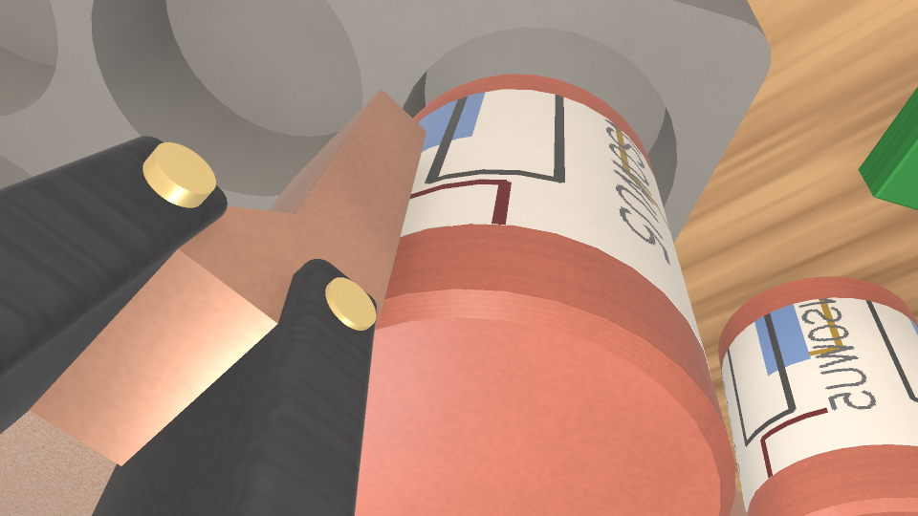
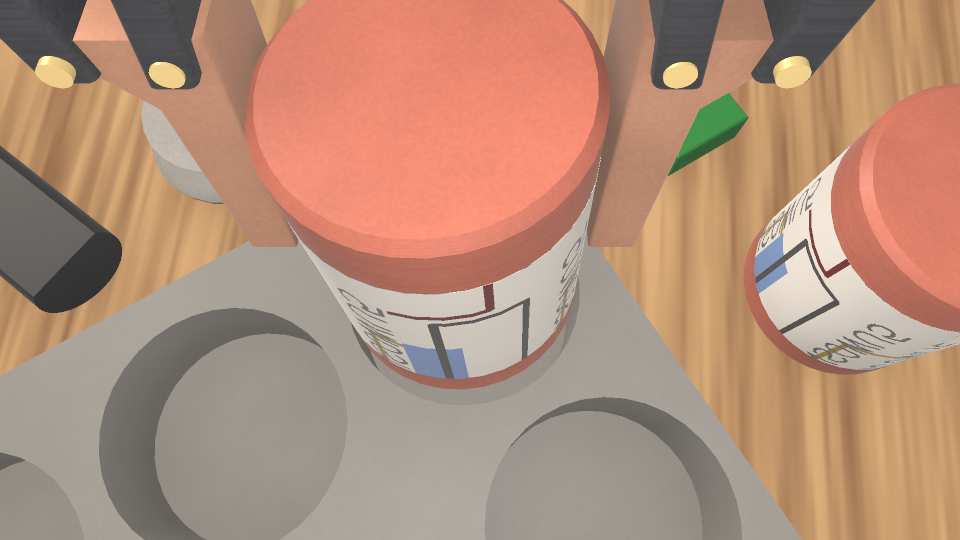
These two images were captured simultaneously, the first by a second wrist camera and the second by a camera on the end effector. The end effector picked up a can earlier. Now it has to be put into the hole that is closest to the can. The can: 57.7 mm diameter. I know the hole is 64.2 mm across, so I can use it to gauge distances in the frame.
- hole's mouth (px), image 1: [531, 166]
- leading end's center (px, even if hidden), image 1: [516, 204]
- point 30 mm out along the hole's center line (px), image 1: [517, 242]
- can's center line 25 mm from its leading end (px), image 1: [509, 265]
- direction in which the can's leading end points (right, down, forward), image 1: [0.13, -0.52, 0.85]
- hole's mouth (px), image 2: [463, 287]
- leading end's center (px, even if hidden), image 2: [460, 280]
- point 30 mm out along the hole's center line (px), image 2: [460, 252]
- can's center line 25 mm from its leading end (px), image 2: [452, 237]
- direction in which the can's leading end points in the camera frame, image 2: [0.05, 0.40, 0.91]
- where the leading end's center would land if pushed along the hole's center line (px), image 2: [462, 295]
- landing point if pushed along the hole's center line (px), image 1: [523, 170]

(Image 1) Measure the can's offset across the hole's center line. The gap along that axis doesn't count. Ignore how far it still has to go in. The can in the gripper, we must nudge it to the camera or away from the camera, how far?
To the camera, 1.5 mm.

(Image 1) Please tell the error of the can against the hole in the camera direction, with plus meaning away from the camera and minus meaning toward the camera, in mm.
+1.5 mm

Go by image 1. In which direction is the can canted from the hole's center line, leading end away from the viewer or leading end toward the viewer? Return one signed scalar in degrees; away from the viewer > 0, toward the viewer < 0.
7

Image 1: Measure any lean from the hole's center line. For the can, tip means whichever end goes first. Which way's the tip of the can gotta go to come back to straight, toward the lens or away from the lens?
Toward

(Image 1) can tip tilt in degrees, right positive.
-2

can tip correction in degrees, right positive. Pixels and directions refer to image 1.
2
